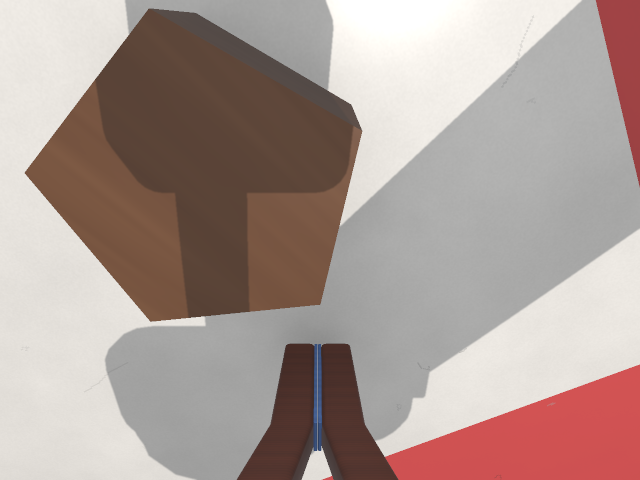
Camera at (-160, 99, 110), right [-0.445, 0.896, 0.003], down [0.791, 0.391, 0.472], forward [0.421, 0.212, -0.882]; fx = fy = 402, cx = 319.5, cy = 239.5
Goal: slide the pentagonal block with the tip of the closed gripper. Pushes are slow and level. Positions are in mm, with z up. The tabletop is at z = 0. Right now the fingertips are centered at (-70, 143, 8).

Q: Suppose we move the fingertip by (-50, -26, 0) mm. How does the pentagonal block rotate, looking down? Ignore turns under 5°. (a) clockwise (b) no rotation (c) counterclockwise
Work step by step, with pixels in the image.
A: The push goes from (317, 357) to (314, 205).
In the image, it goes mostly up.
The center of mass is at (219, 180). Projected to the push's height, it's at (225, 171).
The push's line passes right of the center of mass.
Pushing up, right of the center of mass, turns it counterclockwise.
Answer: c

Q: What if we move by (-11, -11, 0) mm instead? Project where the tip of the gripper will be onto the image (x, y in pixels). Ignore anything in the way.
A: (302, 324)

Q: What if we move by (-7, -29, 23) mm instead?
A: (232, 364)

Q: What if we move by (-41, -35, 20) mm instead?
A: (260, 251)
